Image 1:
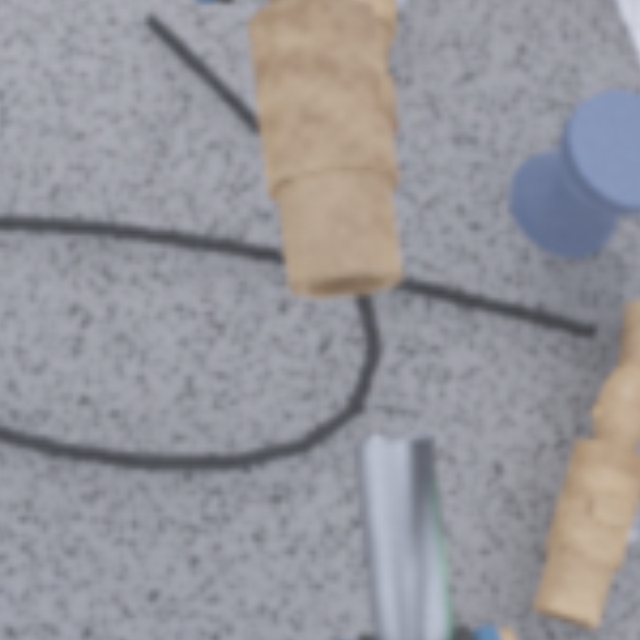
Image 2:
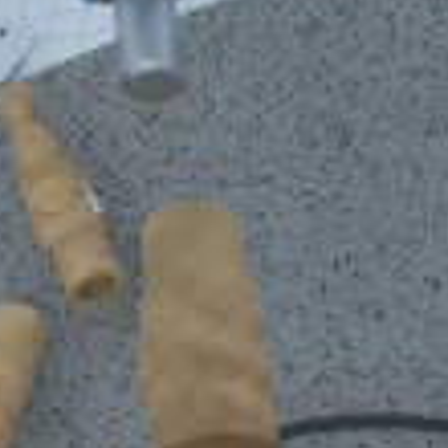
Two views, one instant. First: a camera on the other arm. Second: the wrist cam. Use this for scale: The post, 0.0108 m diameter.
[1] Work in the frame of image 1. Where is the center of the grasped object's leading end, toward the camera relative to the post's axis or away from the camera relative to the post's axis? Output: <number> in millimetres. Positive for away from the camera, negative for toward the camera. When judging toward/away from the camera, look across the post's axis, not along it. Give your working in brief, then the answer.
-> Image 1: leading end at (346, 285), post at (392, 435)
Image 2: leading end at (190, 227), post at (153, 86)
Let g be the gap along the axis, d the offset away from image 1's camera, and s the offset to the right in image 1
s ≈ -3.8 mm
In image 1 it looks 22.1 mm out along the axis: 1.0 g - 0.07 d = 22.1
In image 2 it looks 23.5 mm out along the axis: 0.72 g + 0.7 d - 0.03 s = 23.5
Solving: g = 22.8 mm, d = 10.0 mm
=> 10.0

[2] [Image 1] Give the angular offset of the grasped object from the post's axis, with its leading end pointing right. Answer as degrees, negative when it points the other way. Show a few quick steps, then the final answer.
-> Leading end at (346, 285)
30 mm back along its center line: (321, 92)
If it were straight, that would be at (321, 90)
The difference has a component of 0.0 px left
At about 7.04 px/mm, that's 0.0 / 7.04 = 0.0 mm
Its rear end leans asin(0.0 / 30) = 0° that way
=> 0

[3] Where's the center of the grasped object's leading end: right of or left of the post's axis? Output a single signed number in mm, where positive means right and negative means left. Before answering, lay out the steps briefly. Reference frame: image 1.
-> Leading end at (346, 285), post at (392, 435)
Gap along the axis ≈ 22.9 mm
Pushed straight on, it lands at (365, 443)
Its miss has a component of 28.1 px left
Scale that way ≈ 7.42 px/mm
Offset = 28.1 / 7.42 = 3.8 mm
=> -3.8
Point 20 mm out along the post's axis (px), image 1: (374, 288)
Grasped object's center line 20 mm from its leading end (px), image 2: (202, 331)
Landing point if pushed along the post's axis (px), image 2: (178, 124)

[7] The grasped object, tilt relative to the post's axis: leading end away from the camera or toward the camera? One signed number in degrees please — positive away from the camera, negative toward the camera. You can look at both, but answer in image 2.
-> -1

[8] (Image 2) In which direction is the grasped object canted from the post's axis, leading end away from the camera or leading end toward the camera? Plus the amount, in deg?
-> 1 deg toward
